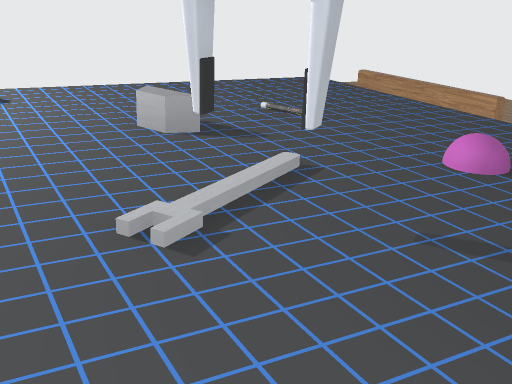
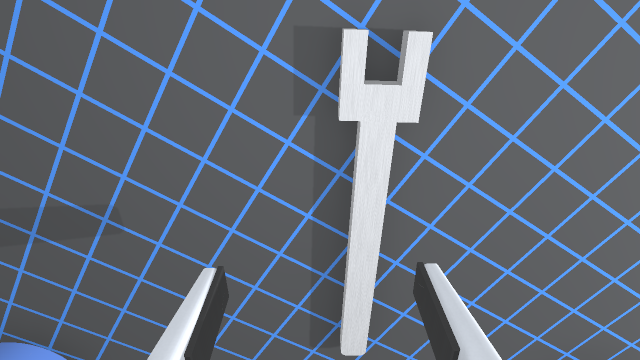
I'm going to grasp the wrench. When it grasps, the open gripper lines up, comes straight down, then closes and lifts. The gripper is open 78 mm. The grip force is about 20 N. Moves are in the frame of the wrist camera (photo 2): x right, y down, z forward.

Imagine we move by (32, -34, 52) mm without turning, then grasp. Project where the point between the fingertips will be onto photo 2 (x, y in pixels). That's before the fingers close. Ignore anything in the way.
(376, 191)

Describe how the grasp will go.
It's held firmly, and lifts cleanly.

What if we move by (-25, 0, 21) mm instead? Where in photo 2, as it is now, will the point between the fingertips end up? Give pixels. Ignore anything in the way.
(268, 266)

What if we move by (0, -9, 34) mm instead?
(320, 241)

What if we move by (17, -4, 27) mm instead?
(354, 254)

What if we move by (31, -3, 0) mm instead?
(394, 271)

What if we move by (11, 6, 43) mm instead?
(339, 266)

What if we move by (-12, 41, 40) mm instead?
(297, 334)

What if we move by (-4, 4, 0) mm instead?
(311, 288)

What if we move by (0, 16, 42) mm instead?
(320, 285)
